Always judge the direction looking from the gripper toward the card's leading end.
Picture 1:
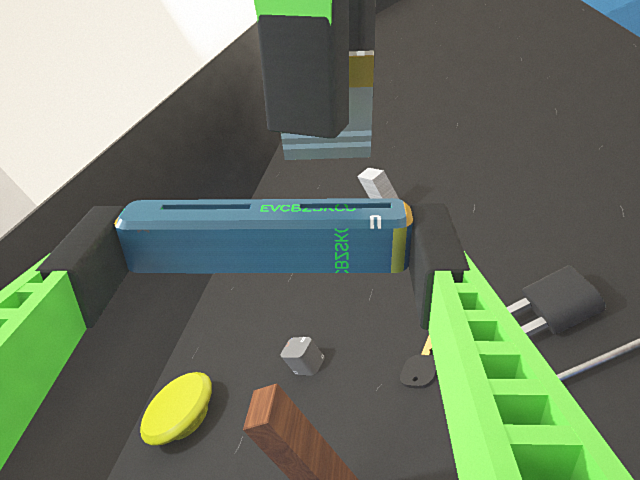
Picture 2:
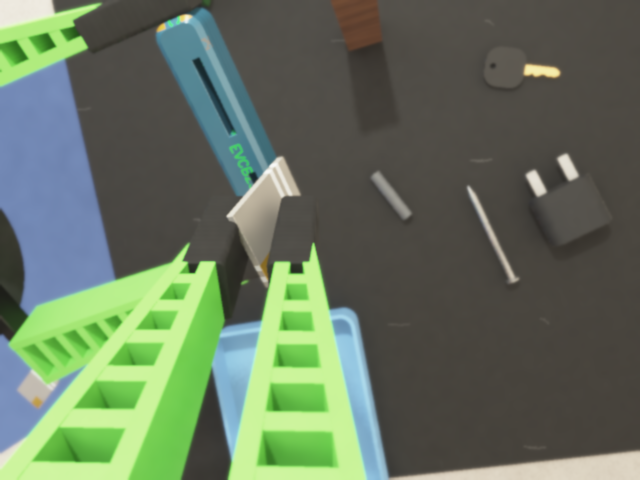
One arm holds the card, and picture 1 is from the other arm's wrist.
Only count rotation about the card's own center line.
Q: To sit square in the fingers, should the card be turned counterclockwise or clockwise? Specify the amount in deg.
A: Clockwise, 21°

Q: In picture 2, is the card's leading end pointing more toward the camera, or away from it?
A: Away
